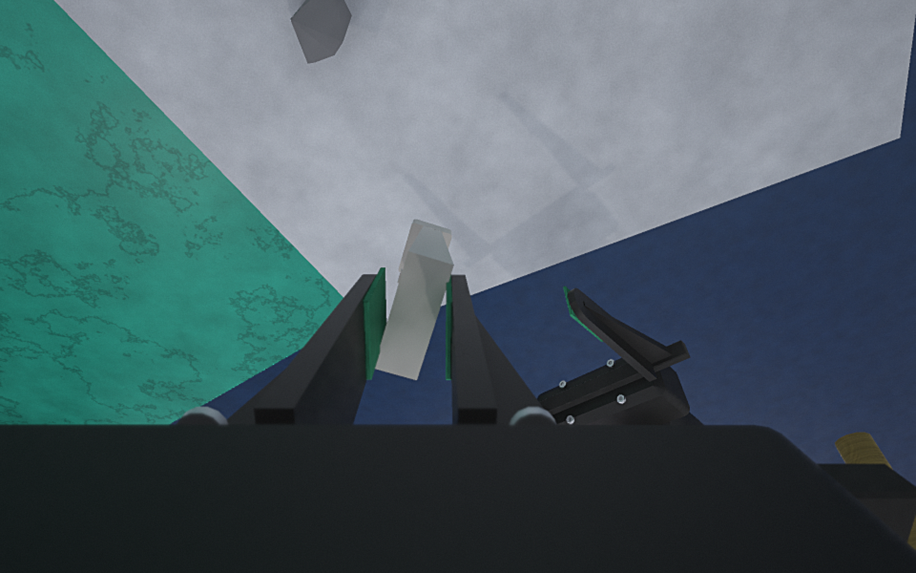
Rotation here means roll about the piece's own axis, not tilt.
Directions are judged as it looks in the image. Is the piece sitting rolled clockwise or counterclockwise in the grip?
Clockwise

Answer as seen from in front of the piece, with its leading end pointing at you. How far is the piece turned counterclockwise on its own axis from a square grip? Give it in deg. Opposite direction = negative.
17

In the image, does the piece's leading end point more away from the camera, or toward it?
Away
